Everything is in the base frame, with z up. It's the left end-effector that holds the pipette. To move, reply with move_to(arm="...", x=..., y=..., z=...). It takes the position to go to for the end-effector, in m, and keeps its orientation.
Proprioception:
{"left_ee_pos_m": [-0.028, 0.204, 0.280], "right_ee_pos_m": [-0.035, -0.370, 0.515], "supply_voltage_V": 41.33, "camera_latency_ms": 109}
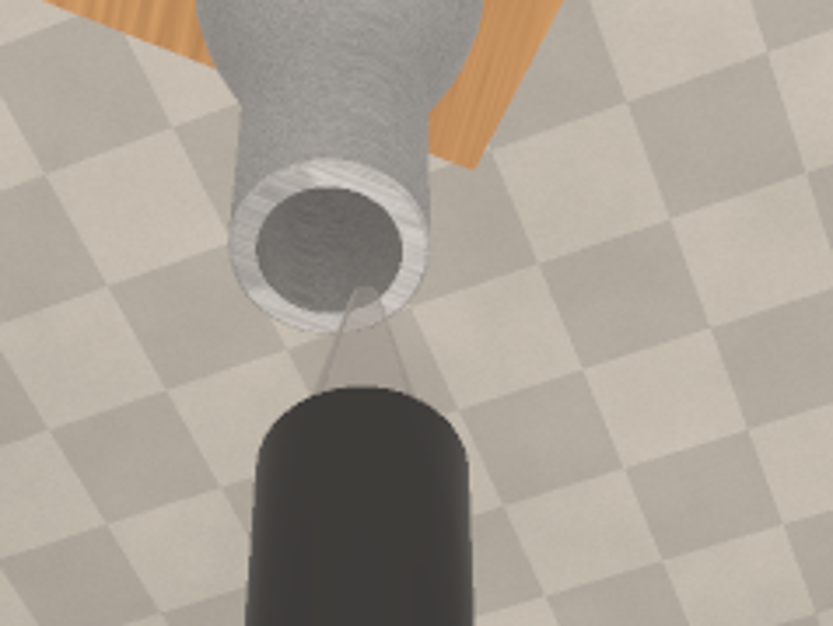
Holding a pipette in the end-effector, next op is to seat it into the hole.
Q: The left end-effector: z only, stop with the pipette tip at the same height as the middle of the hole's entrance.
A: move_to(arm="left", x=-0.028, y=0.204, z=0.273)
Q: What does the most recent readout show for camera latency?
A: 109 ms
